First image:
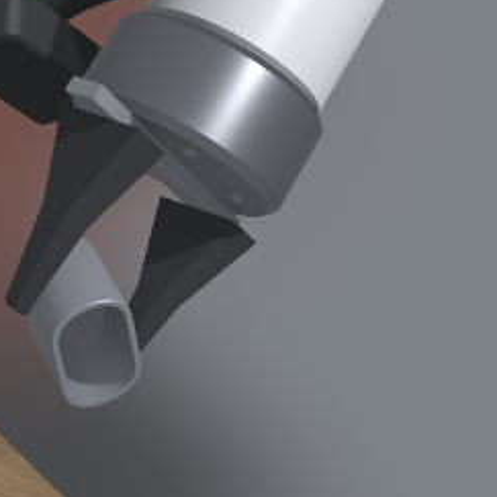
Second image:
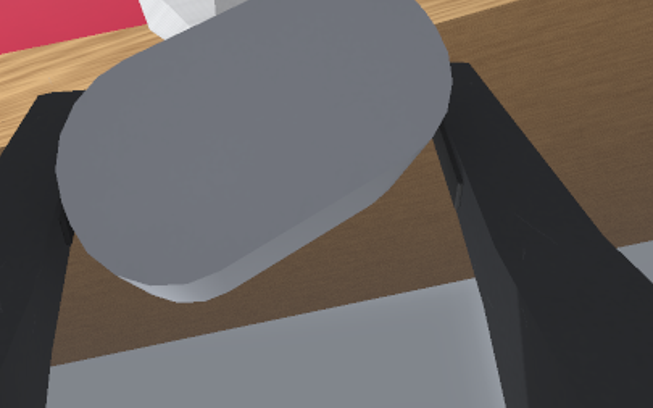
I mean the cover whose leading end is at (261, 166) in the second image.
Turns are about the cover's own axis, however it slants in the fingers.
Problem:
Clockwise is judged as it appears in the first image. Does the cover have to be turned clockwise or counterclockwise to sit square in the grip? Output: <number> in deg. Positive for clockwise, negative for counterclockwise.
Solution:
-24
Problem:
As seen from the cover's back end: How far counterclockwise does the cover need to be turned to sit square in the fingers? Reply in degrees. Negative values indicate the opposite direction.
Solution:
-24
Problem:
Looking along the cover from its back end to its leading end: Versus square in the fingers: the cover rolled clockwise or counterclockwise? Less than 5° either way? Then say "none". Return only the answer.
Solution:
Counterclockwise
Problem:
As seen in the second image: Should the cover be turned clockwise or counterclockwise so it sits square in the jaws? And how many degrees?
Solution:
Clockwise, 24°
